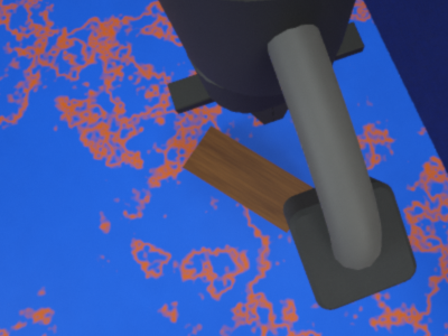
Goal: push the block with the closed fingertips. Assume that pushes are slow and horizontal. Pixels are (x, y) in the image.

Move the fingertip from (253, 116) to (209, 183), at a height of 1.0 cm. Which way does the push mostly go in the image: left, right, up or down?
down

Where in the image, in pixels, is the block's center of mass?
(249, 179)

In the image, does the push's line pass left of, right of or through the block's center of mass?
Left of it

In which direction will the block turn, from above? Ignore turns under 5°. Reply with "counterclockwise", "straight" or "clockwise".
counterclockwise
